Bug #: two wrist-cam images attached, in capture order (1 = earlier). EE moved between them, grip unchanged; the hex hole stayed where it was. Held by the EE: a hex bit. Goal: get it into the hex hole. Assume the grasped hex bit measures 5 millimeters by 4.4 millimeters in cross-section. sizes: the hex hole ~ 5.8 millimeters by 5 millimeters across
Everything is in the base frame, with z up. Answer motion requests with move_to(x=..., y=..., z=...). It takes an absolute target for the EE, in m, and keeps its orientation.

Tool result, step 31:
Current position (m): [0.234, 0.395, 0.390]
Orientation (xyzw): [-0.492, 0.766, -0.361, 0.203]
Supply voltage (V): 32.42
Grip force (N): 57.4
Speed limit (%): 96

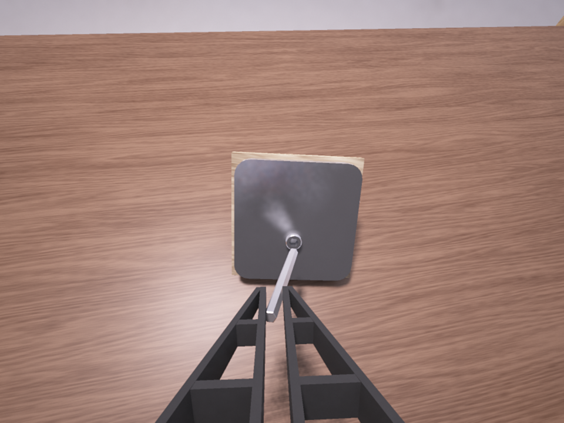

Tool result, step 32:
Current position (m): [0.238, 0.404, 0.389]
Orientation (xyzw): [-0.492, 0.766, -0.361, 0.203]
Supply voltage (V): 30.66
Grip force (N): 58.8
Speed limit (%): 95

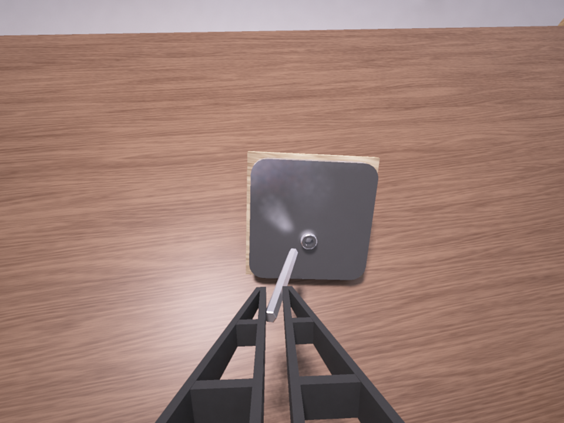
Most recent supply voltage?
30.66 V
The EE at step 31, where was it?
[0.234, 0.395, 0.390]
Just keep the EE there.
move_to(x=0.238, y=0.404, z=0.389)
